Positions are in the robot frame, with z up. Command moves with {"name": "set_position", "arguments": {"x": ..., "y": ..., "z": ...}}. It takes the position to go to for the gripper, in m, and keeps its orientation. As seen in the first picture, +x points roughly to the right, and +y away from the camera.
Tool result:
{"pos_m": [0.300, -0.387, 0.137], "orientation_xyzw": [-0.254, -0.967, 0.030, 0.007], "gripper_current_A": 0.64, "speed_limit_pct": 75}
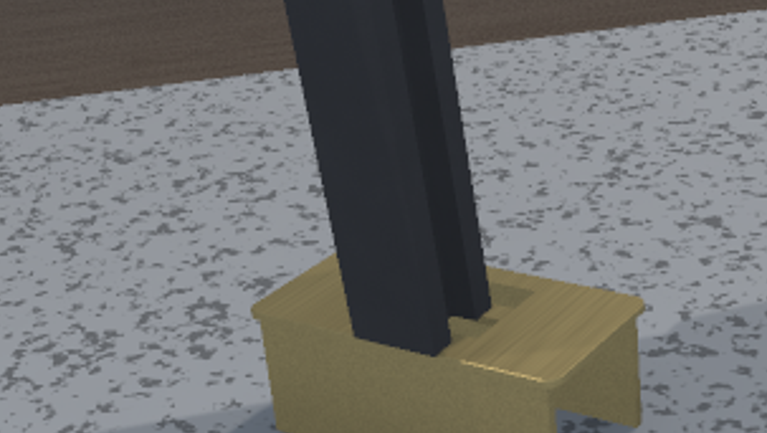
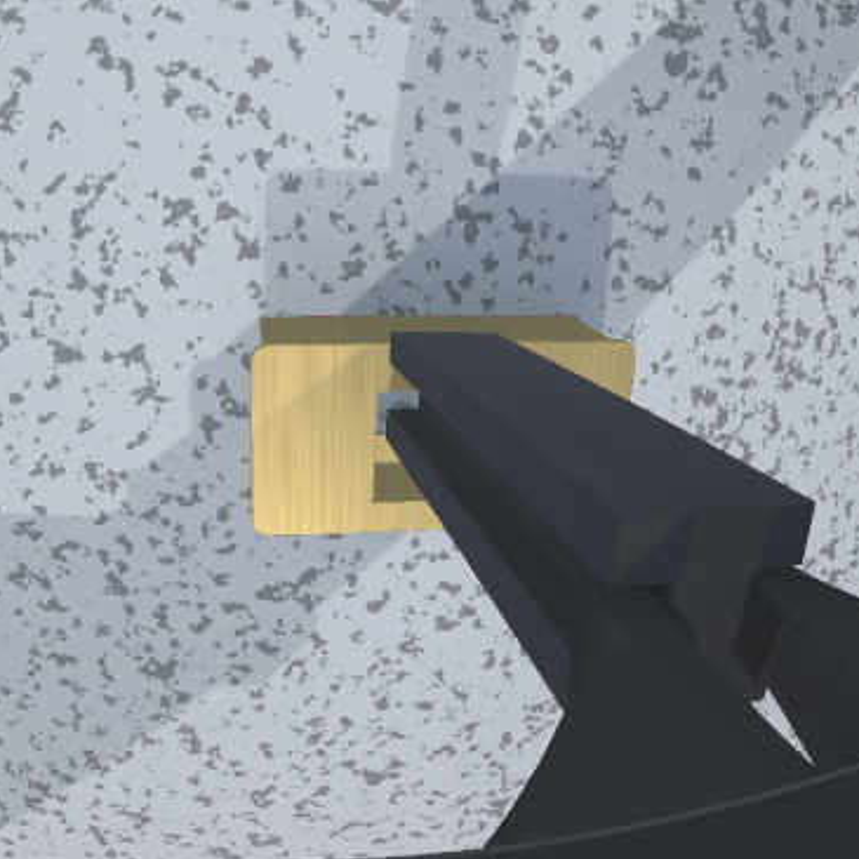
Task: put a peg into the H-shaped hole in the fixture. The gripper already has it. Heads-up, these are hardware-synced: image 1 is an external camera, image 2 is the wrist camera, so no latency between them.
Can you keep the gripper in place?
{"name": "set_position", "arguments": {"x": 0.300, "y": -0.387, "z": 0.137}}
